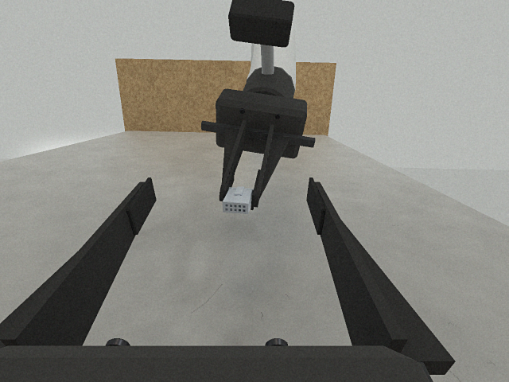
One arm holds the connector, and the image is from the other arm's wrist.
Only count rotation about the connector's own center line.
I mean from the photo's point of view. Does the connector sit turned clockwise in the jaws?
no
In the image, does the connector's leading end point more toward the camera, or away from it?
toward
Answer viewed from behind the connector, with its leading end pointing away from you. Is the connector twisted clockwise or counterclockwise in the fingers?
clockwise
